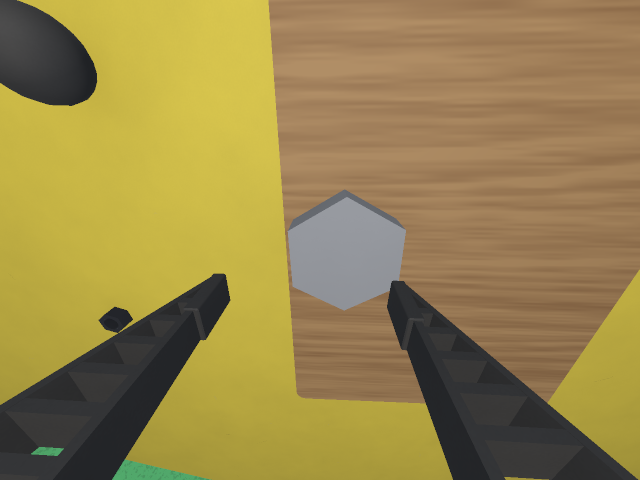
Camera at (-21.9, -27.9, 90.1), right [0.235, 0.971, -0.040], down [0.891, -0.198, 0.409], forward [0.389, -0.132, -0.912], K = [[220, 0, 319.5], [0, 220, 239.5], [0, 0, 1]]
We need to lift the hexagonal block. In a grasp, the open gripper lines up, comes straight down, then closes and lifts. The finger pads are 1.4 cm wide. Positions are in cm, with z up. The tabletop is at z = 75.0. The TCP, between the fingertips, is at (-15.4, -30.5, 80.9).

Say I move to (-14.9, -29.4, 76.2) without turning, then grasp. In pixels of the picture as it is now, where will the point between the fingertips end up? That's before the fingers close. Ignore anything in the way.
(330, 252)

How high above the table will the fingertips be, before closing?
1.2 cm

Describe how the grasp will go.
A finger hits the hexagonal block on the way in.

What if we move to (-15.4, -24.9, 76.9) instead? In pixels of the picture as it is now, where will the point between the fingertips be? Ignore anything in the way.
(397, 237)

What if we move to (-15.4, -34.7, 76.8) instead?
(256, 264)
